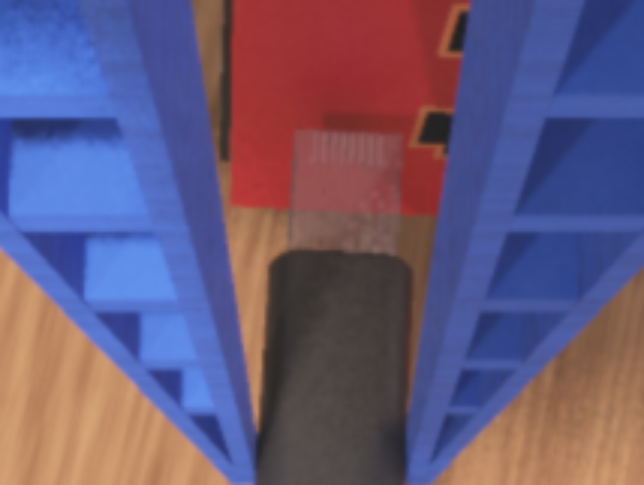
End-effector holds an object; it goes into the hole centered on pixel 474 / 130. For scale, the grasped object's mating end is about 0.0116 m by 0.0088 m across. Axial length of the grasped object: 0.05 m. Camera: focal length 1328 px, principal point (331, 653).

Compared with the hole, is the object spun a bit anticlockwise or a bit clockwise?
anticlockwise
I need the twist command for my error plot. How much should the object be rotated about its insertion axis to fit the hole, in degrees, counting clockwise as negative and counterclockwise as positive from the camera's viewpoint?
-6°
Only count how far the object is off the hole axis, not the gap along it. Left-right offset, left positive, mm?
14.1 mm
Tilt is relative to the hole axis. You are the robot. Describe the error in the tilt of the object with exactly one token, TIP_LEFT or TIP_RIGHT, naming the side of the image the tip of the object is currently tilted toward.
TIP_RIGHT
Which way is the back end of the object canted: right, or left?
It's canted left.
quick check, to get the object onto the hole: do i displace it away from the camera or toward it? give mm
away from the camera, 5.0 mm
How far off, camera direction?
5.0 mm too close to the camera.
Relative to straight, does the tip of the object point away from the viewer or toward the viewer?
away
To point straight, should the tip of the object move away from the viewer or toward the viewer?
toward
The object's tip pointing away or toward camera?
away
